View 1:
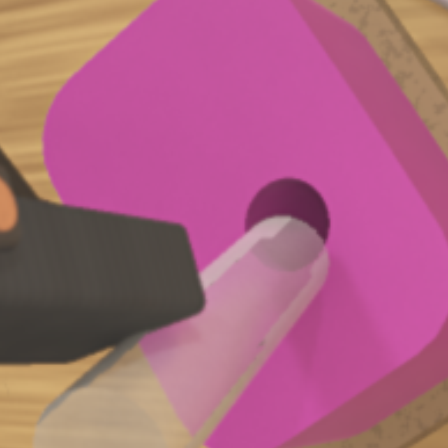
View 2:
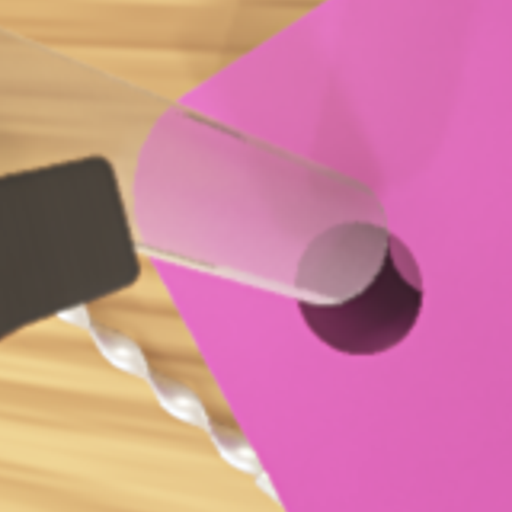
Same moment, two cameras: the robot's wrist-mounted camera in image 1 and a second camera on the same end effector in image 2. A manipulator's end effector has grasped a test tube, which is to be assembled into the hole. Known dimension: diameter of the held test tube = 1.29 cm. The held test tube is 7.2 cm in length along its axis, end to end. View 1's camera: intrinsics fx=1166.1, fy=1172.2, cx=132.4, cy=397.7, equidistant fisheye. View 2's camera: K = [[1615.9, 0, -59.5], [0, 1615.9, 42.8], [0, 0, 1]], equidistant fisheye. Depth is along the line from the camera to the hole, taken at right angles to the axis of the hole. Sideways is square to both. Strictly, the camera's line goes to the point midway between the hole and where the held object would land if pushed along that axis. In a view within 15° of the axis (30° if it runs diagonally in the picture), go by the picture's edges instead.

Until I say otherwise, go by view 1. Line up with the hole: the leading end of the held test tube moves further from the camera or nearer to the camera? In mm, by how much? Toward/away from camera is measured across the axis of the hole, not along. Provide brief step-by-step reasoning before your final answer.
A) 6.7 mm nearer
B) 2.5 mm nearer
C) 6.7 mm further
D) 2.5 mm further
View 1: tip at (285, 259), hole at (286, 224)
View 2: tip at (335, 241), hole at (358, 289)
Let g be the gap along the axis, d the offset away from view 1's camera, and s the offset downward in view 1
s ≈ 4.9 mm
In view 1 it looks -0.9 mm out along the axis: 0.44 g + 0.9 d - 0.03 s = -0.9
In view 2 it looks -0.3 mm out along the axis: 0.36 g - 0.67 d - 0.65 s = -0.3
Solving: g = 3.4 mm, d = -2.5 mm
=> D

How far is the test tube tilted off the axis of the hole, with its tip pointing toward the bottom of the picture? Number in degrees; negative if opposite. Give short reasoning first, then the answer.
Tip at (285, 259)
50 mm back along its center line: (178, 374)
If it were straight, that would be at (83, 230)
The difference has a component of 123.6 px toward the bottom of the picture
At about 9.54 px/mm, that's 123.6 / 9.54 = 13.0 mm
Its rear end leans asin(13.0 / 50) = 15° that way, so its tip points toward the top of the picture
=> -15

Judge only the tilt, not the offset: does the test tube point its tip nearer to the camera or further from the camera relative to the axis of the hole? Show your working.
Tip at (285, 259)
50 mm back along its center line: (178, 374)
If it were straight, that would be at (83, 230)
The difference has a component of 99.8 px nearer to the camera
At about 8.03 px/mm, that's 99.8 / 8.03 = 12.4 mm
Its rear end leans asin(12.4 / 50) = 14° that way, so its tip points further from the camera
=> further
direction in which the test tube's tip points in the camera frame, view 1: [0.34, -0.35, 0.87]
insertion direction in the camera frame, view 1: [0.54, -0.04, 0.84]
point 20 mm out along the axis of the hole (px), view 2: (287, 328)
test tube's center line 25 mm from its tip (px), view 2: (196, 191)
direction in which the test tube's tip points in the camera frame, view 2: [0.67, 0.27, 0.69]
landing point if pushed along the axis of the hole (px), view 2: (346, 236)
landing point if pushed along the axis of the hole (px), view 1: (295, 260)
